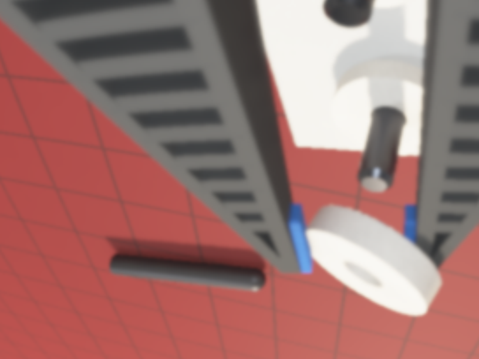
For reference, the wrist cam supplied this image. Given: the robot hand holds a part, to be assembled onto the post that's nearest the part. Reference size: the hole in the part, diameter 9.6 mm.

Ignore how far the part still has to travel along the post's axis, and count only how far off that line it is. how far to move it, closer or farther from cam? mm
farther, 7.9 mm
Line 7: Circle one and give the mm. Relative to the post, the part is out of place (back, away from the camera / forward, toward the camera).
Forward, toward the camera, 7.9 mm
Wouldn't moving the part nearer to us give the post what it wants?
No
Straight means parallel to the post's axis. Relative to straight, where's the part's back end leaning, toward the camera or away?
It's leaning away from the camera.
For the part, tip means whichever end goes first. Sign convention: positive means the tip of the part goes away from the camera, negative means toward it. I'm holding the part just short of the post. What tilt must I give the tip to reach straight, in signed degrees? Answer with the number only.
10
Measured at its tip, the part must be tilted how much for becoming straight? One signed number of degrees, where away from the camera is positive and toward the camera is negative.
+10°
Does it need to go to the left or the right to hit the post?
left
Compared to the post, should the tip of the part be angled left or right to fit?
Left.
